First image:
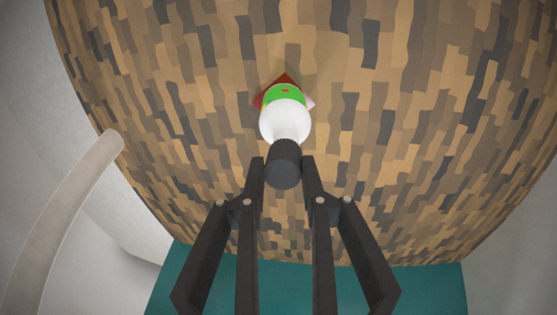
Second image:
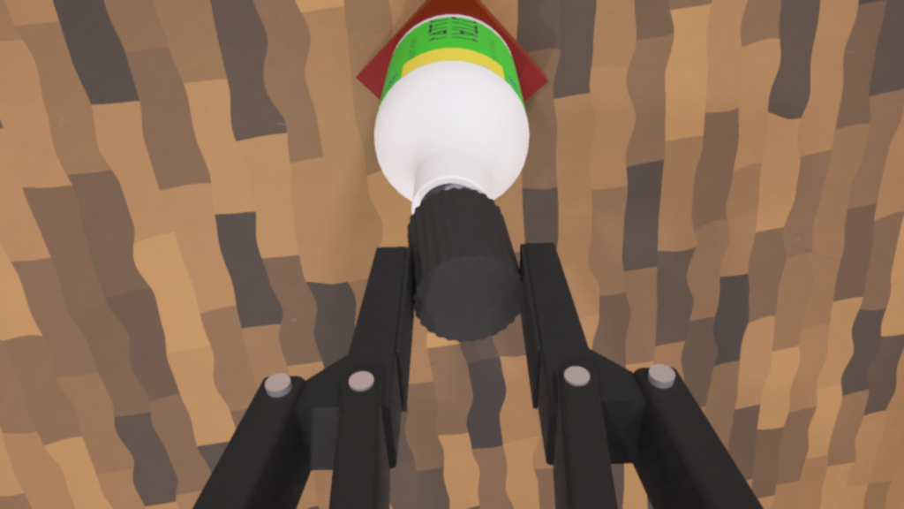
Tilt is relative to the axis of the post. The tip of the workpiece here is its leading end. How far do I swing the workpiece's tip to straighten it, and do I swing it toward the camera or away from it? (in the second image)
2°, away from the camera
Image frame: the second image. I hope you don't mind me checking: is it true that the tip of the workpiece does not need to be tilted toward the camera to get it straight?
Yes
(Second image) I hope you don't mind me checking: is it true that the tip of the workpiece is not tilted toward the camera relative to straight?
No
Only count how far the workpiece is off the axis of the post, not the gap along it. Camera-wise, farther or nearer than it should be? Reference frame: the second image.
Farther
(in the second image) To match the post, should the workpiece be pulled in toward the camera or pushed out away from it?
Pulled in
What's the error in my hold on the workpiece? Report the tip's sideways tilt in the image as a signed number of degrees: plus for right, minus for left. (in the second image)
-6°
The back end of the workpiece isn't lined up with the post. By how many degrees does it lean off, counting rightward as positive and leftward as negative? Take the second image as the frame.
+6°
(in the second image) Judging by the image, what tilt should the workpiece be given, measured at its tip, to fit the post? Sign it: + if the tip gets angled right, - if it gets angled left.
6°
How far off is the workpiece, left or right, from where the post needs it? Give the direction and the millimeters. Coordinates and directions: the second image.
1.3 mm right
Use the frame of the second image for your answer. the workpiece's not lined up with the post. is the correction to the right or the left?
to the left
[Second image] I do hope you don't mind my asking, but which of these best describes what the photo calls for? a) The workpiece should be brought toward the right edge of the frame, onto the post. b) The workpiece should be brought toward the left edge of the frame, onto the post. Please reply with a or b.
b
